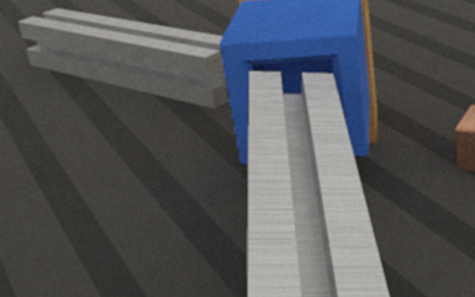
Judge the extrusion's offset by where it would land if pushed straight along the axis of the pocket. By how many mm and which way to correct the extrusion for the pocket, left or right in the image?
1.0 mm right

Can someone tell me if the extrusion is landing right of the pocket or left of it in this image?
It's landing left of it.

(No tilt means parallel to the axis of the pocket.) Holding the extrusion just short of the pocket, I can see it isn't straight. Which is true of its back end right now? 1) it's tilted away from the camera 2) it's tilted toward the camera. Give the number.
2

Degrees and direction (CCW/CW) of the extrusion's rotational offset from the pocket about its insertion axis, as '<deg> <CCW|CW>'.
9.3 CW

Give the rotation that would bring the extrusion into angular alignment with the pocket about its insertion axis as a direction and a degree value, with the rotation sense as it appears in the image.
anticlockwise 9.3 deg

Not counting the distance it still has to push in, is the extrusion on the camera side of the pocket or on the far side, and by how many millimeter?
On the camera side, 4.3 mm.

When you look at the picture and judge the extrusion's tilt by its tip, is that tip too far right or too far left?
The tip is too far left.
